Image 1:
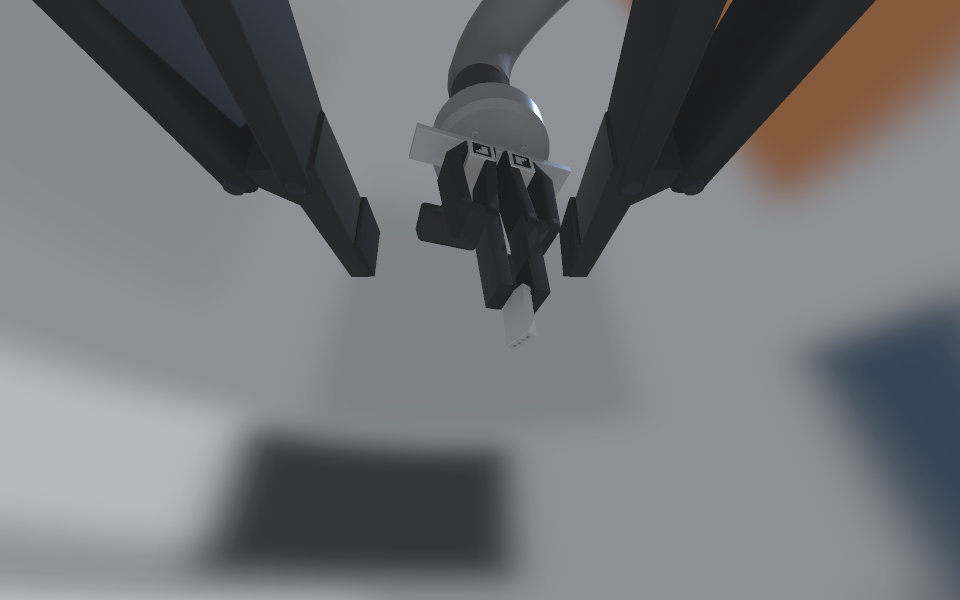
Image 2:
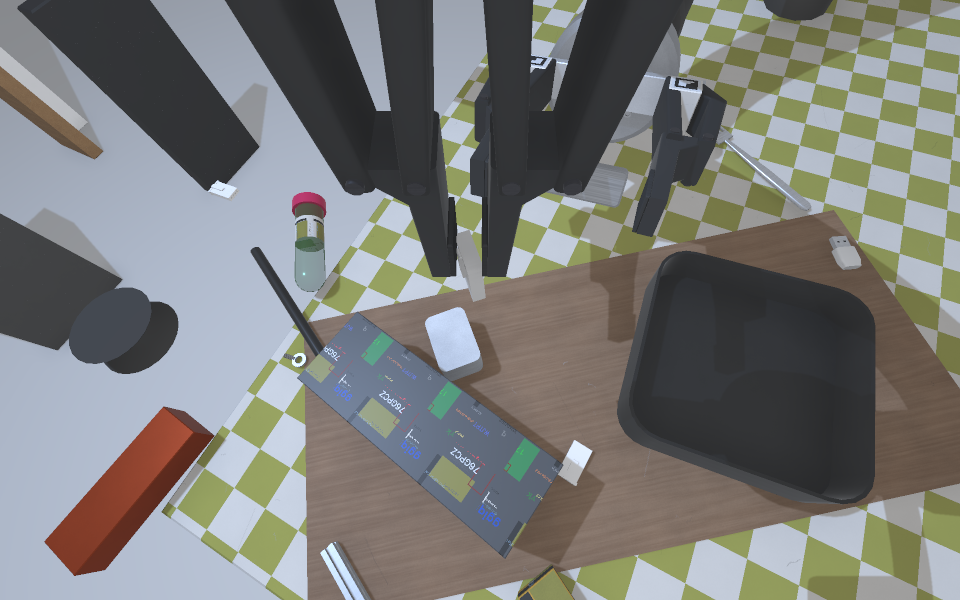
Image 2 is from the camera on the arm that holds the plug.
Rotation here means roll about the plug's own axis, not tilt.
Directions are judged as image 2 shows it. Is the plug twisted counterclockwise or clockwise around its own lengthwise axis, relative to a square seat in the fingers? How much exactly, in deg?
counterclockwise, 18°

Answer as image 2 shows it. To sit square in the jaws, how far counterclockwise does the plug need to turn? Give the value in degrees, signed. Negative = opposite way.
-18

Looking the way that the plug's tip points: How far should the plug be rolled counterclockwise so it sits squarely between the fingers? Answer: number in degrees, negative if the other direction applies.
-18

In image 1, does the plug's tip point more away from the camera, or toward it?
toward

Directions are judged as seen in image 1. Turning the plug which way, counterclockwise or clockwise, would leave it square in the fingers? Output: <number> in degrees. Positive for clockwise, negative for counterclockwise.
-18
